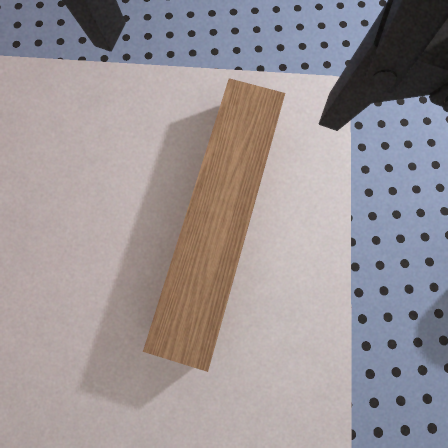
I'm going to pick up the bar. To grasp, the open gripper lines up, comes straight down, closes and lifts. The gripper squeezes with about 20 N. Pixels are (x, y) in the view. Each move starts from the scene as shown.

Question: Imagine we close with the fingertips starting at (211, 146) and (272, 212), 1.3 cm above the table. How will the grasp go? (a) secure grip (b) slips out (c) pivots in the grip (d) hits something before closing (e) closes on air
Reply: d

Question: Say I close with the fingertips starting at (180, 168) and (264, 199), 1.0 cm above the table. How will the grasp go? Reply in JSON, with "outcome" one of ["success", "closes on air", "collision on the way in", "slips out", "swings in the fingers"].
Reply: {"outcome": "success"}

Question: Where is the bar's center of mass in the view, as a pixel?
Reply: (219, 216)
